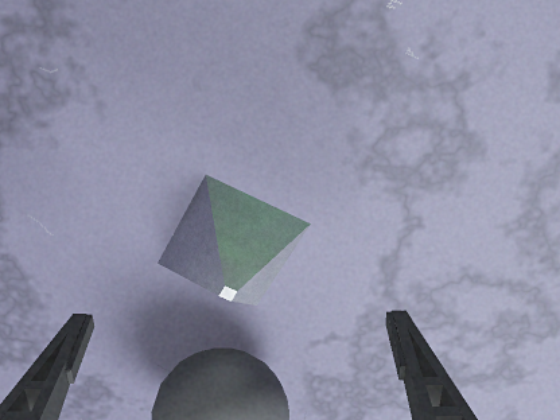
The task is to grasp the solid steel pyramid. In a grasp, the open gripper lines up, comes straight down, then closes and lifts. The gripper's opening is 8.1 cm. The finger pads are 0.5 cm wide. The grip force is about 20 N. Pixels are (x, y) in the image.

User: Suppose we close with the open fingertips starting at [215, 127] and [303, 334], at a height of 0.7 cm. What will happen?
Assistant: It slips out of the fingers as they lift.
